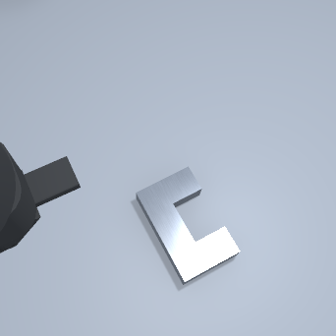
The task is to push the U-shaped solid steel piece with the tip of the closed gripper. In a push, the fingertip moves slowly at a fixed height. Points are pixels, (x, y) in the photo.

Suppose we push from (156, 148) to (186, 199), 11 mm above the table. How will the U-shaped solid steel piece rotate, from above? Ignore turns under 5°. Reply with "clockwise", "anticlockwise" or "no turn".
clockwise

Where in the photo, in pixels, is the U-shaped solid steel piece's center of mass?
(181, 225)

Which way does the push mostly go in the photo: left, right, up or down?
down
